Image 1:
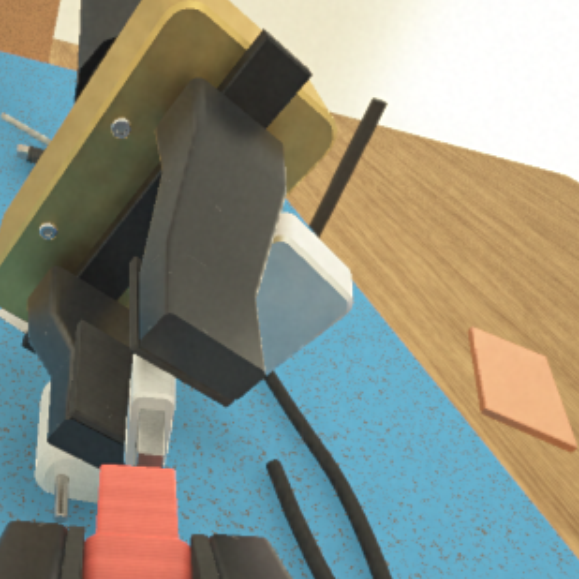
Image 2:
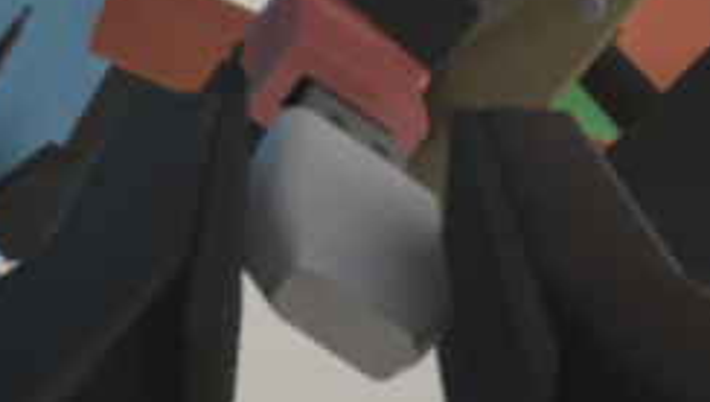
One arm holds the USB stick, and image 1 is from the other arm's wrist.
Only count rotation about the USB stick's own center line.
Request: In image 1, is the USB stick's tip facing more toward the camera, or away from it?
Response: Toward
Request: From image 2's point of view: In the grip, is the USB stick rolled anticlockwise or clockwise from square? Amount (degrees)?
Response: 32° clockwise
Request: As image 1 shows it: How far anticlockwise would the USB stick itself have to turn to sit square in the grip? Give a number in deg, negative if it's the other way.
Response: -32
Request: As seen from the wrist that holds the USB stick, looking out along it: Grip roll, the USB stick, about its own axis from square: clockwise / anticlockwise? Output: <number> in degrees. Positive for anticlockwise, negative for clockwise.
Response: -32
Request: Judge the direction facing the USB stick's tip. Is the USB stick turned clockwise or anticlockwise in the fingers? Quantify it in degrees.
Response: 32° anticlockwise
